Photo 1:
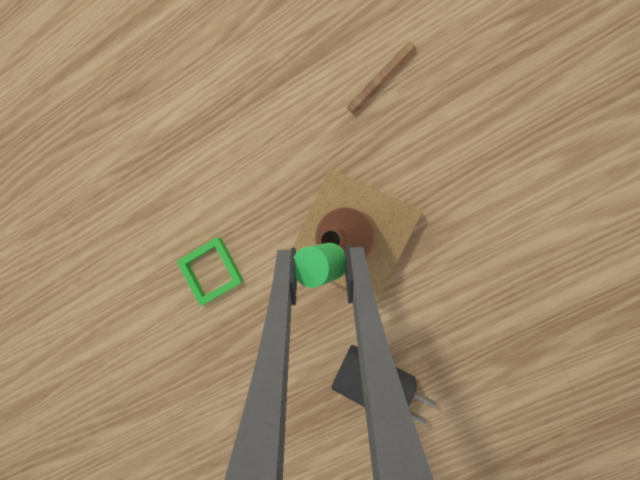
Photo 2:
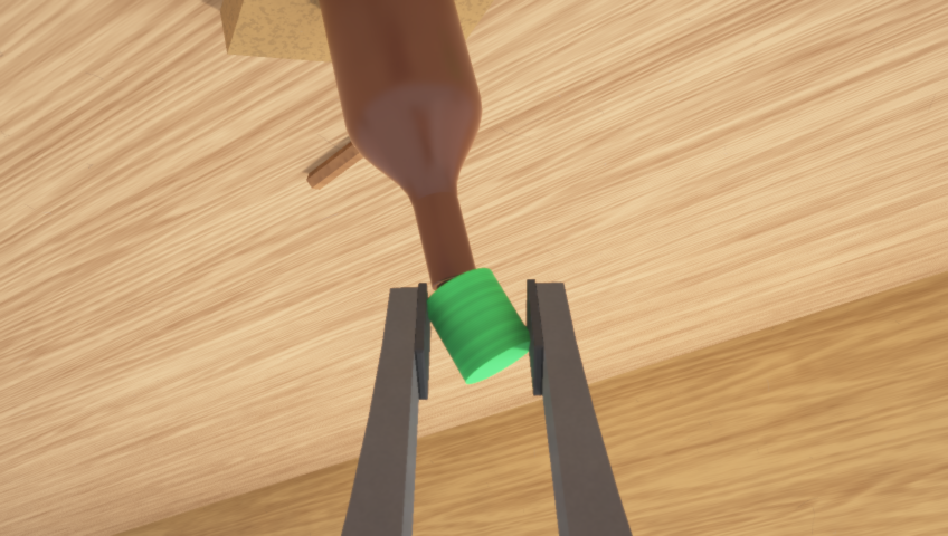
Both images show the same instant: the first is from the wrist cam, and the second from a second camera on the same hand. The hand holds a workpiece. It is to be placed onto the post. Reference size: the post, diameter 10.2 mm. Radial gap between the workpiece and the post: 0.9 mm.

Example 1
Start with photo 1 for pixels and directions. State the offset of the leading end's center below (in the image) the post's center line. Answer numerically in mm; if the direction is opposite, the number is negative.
8.8
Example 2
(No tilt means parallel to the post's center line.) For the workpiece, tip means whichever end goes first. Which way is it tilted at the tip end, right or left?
right
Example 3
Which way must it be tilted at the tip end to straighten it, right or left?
left
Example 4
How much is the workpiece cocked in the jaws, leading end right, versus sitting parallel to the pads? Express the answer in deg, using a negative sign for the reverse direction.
28
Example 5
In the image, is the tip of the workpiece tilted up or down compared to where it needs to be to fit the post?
up
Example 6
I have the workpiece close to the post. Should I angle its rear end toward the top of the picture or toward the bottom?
Top
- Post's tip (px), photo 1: (330,240)
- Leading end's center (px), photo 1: (330,261)
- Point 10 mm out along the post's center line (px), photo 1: (326,241)
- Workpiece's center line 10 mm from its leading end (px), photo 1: (319,264)
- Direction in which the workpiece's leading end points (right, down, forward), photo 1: [0.47, -0.07, 0.88]
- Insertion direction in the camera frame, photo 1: [0.20, -0.04, 0.98]
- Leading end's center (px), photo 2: (457,289)
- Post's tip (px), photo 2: (455,283)
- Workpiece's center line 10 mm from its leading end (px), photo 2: (481,331)
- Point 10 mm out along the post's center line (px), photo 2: (466,327)
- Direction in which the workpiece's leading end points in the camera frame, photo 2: [-0.50, -0.81, 0.30]
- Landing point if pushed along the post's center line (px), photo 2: (452,271)
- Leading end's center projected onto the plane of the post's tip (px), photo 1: (332,260)
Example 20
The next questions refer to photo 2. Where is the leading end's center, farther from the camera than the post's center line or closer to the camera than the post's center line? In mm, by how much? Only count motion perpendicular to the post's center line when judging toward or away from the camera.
8.8 mm closer
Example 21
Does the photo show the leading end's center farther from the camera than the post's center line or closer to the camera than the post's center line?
Closer
